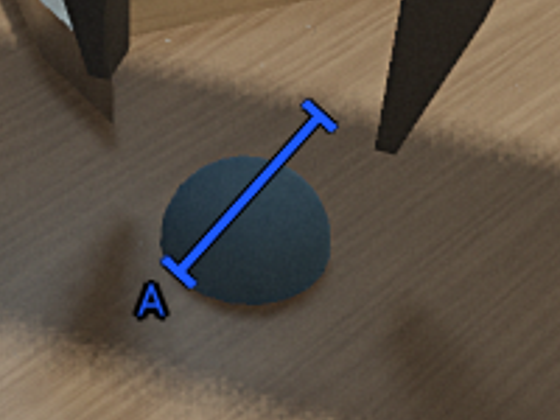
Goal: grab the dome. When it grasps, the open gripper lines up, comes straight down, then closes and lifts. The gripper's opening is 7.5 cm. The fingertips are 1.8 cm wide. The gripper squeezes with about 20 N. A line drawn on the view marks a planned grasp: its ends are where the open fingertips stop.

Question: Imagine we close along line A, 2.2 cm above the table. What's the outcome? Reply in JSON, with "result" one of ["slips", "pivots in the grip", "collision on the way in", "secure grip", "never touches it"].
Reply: {"result": "slips"}
